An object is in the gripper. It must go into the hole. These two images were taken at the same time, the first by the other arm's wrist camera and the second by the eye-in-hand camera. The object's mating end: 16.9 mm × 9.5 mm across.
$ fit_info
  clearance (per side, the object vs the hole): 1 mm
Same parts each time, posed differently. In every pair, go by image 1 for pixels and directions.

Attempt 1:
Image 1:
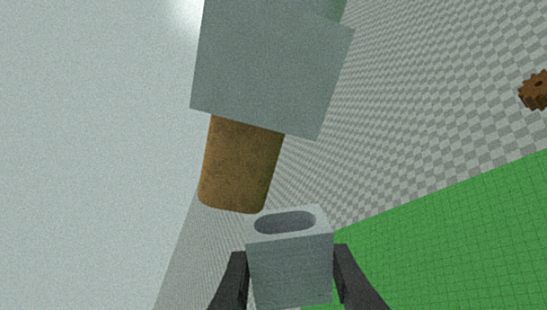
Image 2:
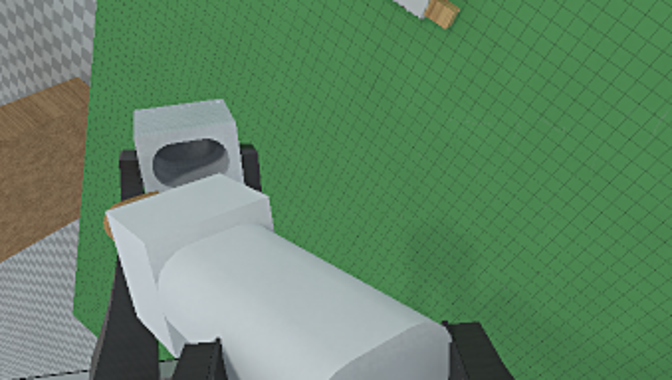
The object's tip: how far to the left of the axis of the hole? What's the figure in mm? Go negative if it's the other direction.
14

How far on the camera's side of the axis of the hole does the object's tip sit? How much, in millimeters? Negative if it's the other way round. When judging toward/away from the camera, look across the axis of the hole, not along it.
6

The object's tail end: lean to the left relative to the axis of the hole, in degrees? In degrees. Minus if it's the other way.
-21

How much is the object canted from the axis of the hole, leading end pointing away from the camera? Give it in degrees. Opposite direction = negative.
-1

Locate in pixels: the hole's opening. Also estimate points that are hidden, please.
[285, 221]

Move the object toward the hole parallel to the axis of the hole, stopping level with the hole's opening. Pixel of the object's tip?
[237, 240]

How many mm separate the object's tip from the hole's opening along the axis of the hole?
12 mm

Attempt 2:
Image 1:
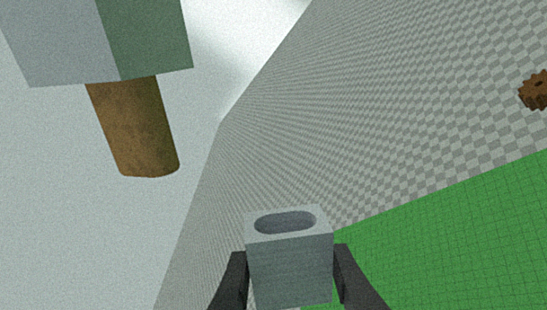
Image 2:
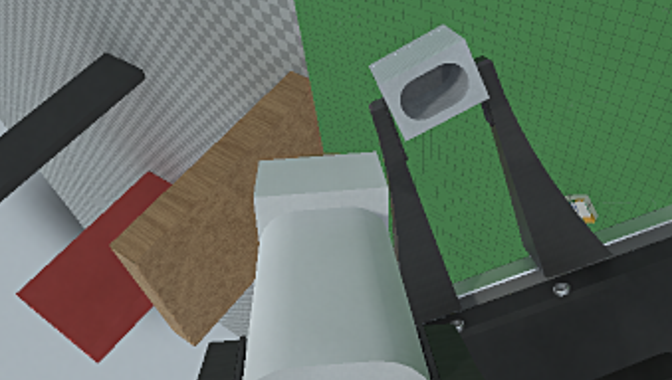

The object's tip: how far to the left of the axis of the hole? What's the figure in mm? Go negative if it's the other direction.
33

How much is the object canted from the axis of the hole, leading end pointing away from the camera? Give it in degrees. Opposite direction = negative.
1

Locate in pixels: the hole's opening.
[285, 221]

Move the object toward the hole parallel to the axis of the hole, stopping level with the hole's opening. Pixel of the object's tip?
[171, 232]

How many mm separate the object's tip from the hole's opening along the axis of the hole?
20 mm

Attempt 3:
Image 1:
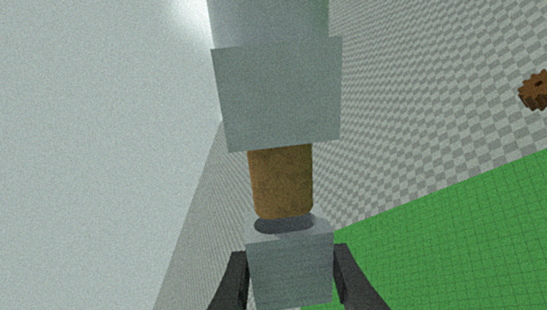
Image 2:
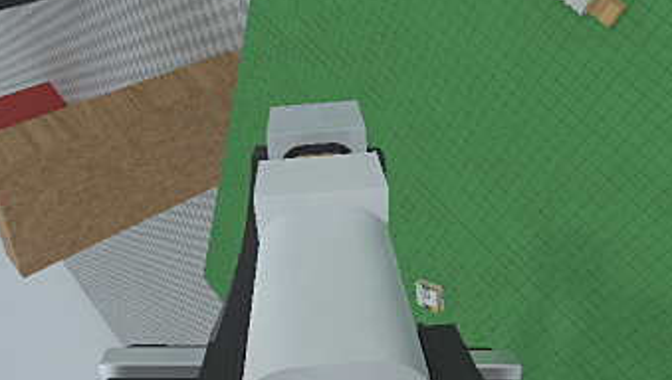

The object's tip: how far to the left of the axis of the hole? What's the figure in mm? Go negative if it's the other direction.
0

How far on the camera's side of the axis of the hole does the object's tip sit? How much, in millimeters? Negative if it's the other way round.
0

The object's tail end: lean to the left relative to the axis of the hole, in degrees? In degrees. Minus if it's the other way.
0

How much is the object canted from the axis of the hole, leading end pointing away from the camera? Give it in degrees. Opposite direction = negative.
0

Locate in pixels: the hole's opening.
[285, 221]

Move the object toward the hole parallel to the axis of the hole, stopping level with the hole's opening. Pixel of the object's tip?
[285, 221]

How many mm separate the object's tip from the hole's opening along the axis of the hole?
4 mm

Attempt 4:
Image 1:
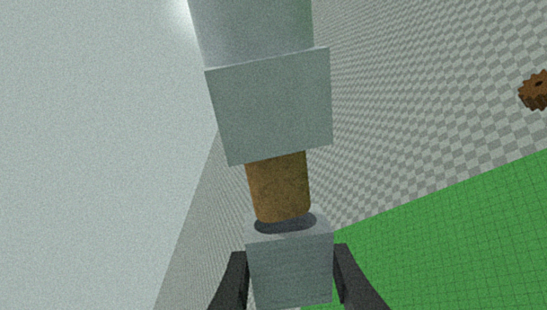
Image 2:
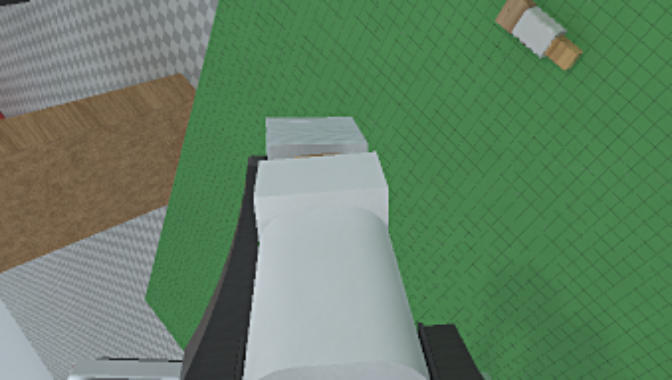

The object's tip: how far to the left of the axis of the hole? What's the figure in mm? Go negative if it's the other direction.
0

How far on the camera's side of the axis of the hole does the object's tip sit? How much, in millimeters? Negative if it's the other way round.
-2

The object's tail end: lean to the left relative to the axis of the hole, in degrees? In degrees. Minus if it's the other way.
4

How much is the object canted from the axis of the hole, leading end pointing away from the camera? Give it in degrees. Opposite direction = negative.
3

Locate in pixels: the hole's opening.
[285, 221]

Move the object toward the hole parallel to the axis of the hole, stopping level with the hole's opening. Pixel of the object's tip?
[283, 217]

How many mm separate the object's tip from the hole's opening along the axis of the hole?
2 mm

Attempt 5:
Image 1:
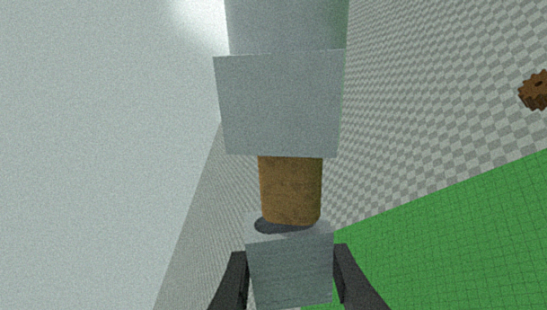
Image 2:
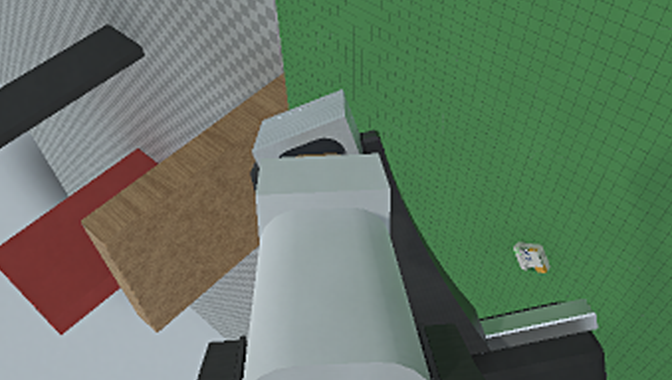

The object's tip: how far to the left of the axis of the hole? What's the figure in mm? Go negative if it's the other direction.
-2

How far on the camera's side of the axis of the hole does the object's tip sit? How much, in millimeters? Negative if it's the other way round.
1

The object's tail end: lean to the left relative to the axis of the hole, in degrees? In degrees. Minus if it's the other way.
-2

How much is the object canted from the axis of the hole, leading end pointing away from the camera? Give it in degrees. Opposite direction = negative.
1

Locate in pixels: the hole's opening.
[285, 221]

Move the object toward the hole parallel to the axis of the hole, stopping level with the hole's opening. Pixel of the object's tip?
[291, 223]

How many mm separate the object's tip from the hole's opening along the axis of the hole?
3 mm

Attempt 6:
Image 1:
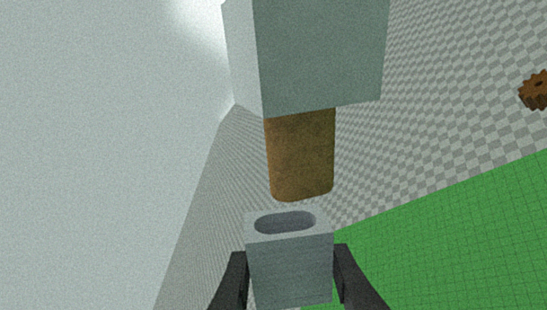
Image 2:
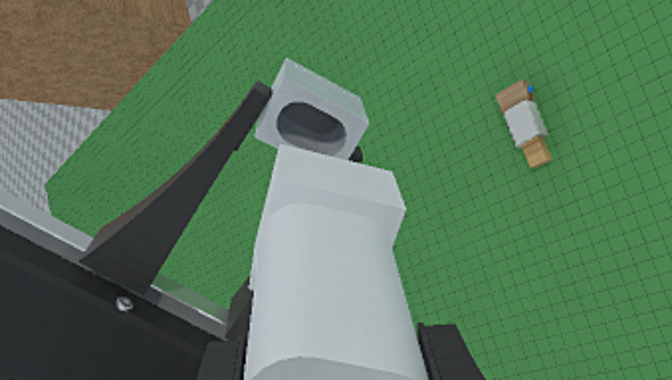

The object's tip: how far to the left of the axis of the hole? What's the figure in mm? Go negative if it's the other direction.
-5

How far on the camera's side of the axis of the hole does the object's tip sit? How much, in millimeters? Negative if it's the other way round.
5

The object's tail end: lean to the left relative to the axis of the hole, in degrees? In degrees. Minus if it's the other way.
0

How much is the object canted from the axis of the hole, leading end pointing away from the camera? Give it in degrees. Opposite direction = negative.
0

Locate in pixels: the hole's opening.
[285, 221]

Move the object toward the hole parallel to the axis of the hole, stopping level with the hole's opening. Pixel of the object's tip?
[303, 229]

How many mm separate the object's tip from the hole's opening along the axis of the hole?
12 mm
